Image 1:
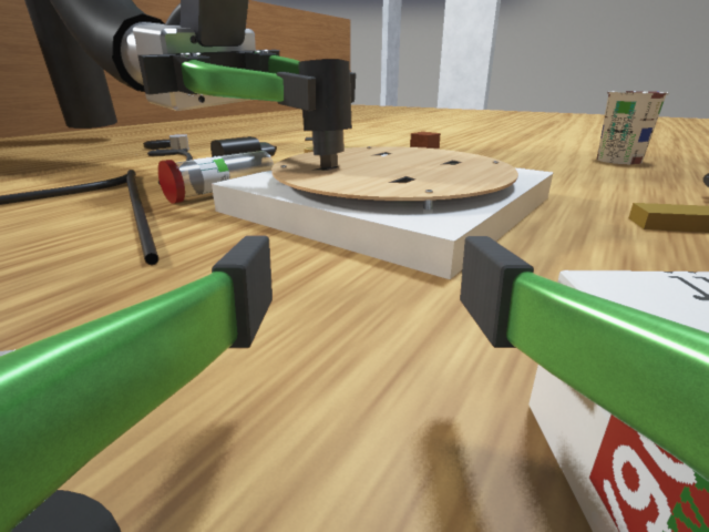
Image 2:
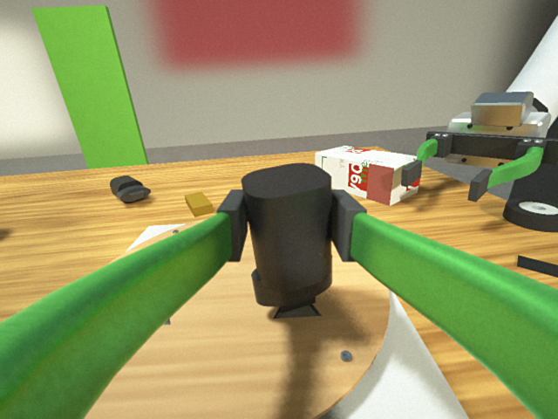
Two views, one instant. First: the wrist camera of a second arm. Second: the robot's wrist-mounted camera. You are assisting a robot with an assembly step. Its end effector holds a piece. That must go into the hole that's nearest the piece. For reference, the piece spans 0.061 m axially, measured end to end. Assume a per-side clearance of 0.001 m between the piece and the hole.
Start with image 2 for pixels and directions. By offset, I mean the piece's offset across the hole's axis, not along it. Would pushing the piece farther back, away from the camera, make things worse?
Yes

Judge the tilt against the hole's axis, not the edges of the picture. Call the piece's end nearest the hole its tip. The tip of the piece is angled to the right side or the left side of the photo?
It is angled to the right side.

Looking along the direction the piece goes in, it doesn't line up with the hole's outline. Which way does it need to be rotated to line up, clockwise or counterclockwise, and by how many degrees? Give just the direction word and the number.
clockwise 15

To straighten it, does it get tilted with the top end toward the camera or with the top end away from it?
Top away

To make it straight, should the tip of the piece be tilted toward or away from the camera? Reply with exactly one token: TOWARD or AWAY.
TOWARD

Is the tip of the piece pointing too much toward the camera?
No
